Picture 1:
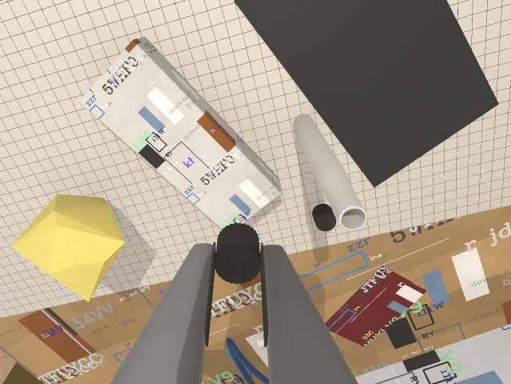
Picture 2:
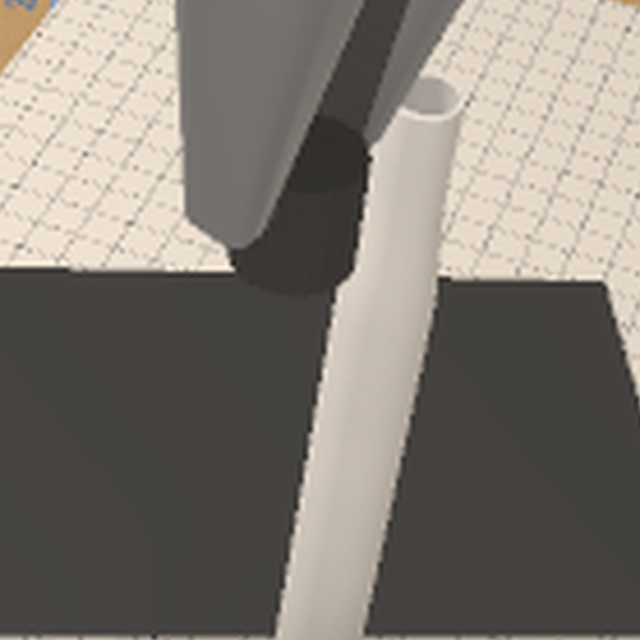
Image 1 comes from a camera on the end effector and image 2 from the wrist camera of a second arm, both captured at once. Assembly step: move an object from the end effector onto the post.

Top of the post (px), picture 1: (353, 218)
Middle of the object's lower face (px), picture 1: (238, 240)
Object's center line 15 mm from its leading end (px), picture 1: (237, 265)
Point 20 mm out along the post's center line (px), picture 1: (369, 250)
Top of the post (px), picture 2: (426, 95)
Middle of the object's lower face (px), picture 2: (291, 254)
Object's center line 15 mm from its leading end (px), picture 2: (304, 154)
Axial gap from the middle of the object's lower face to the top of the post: 3.5 mm
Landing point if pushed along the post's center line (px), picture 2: (287, 277)
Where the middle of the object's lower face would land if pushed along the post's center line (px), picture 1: (238, 235)
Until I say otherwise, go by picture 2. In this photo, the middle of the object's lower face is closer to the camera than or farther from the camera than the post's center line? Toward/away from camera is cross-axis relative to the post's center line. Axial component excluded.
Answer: Closer
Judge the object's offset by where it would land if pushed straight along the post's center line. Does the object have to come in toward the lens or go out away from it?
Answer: out
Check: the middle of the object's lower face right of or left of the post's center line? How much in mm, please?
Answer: Left, 13.4 mm
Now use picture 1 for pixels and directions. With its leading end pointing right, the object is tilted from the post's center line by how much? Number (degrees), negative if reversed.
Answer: -0.4
